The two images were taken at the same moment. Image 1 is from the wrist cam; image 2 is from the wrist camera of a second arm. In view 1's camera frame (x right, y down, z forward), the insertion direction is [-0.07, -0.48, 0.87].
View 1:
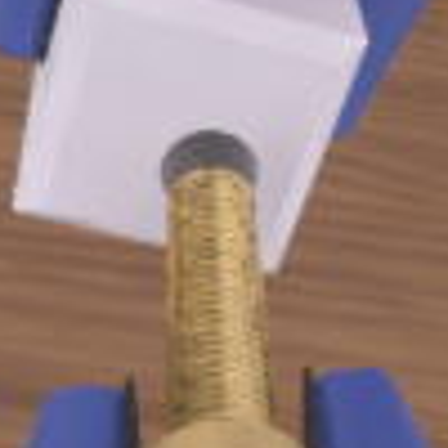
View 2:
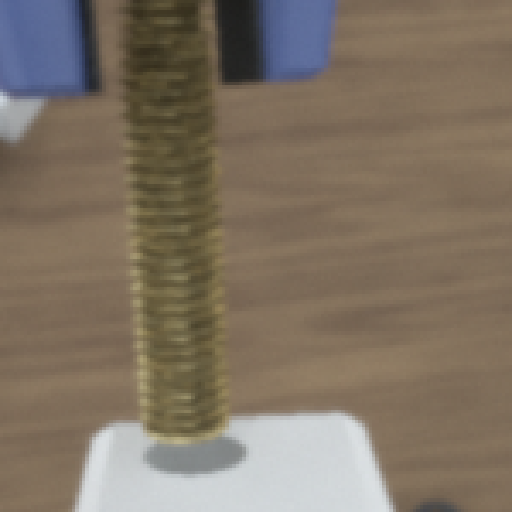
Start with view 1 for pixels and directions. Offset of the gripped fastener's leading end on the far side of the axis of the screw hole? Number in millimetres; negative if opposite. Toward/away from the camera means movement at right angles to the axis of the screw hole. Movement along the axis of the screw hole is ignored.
+2.2

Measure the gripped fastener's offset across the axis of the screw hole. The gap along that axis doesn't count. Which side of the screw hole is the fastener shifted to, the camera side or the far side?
The far side, 2.2 mm.
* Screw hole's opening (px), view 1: (209, 173)
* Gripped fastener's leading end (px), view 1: (211, 203)
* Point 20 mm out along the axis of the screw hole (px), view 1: (217, 300)
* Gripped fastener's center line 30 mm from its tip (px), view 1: (221, 414)
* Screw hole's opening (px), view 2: (195, 453)
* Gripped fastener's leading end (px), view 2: (186, 428)
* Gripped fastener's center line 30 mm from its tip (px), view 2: (167, 71)
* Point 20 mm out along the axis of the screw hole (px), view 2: (181, 225)
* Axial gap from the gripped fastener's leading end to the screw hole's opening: 1.6 mm
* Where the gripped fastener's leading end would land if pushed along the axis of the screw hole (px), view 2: (187, 444)
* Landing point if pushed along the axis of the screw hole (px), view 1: (210, 194)
